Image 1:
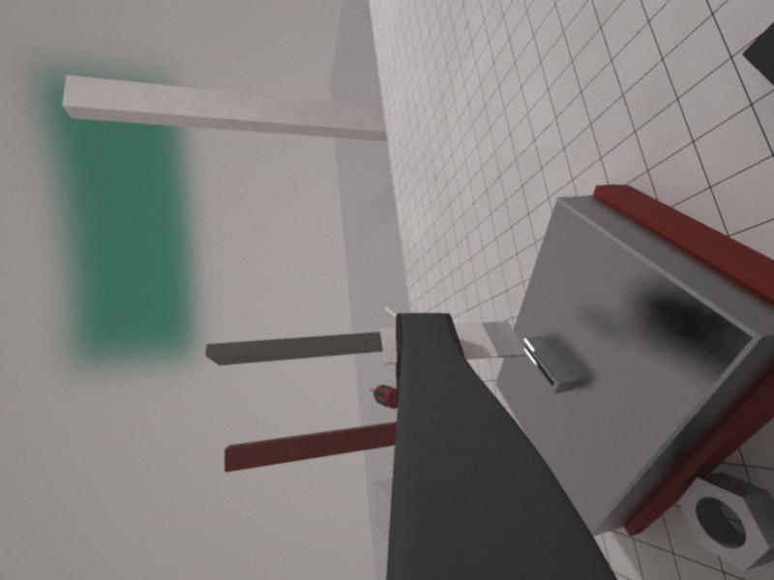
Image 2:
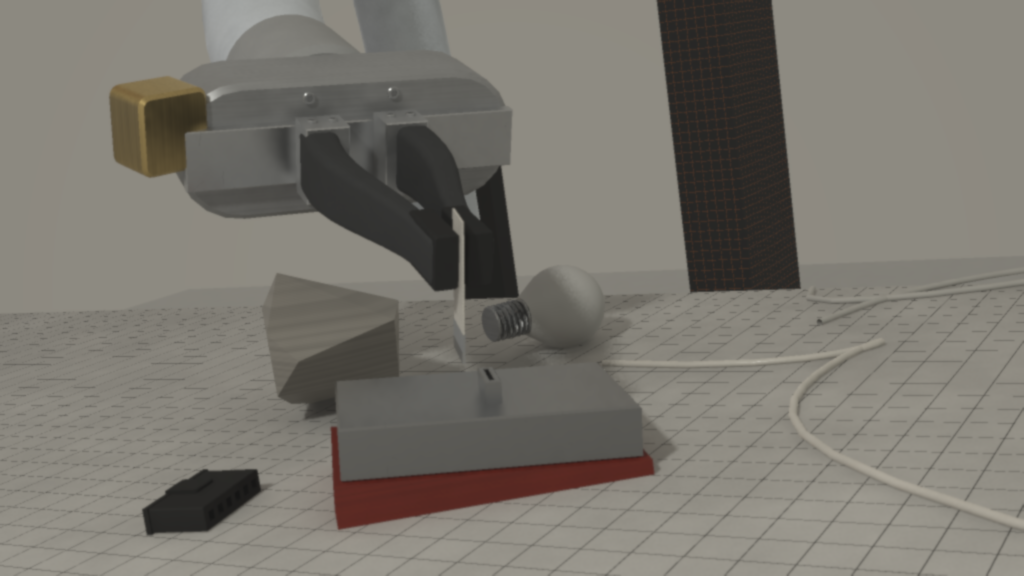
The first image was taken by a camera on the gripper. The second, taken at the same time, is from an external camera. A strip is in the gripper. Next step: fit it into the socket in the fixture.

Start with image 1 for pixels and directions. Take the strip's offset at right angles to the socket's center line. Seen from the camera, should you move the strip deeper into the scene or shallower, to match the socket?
Deeper

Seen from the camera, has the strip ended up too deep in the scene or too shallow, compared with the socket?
Too shallow

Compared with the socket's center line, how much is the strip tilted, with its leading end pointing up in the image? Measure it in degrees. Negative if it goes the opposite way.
-6

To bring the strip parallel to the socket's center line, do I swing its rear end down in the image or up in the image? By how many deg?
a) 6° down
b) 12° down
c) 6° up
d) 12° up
a

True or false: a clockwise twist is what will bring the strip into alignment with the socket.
True

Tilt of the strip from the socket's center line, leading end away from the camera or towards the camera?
Towards

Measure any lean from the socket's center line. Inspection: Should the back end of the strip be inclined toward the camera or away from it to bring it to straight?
The back end should be inclined 7° toward the camera.

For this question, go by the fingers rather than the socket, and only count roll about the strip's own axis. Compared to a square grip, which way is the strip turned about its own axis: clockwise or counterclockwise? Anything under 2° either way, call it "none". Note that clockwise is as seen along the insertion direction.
Clockwise
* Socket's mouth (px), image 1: [538, 364]
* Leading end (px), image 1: [517, 337]
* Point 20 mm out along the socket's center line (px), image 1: [487, 373]
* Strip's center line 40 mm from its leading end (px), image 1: [403, 344]
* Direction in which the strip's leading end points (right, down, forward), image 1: [0.99, -0.04, 0.10]
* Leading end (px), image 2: [459, 354]
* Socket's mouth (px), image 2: [489, 374]
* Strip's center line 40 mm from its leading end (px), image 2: [458, 237]
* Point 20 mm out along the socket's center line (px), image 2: [486, 315]
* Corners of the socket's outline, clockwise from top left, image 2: [483, 368], [488, 368], [494, 379], [490, 380]
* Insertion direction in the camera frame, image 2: [0.05, 0.99, 0.16]
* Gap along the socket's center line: 8.3 mm
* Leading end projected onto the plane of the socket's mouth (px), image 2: [460, 379]
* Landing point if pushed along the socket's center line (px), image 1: [538, 334]
